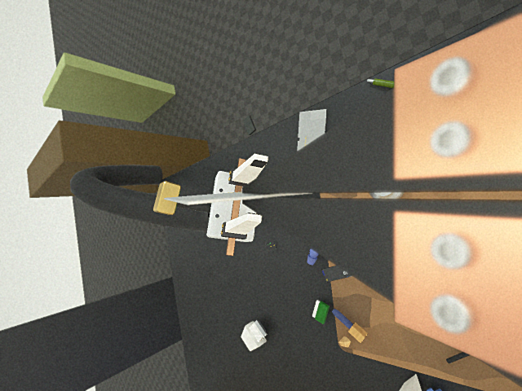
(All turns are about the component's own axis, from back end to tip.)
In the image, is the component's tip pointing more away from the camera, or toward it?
Away
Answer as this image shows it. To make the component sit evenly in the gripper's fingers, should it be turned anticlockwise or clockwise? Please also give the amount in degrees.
Clockwise, 4.6°
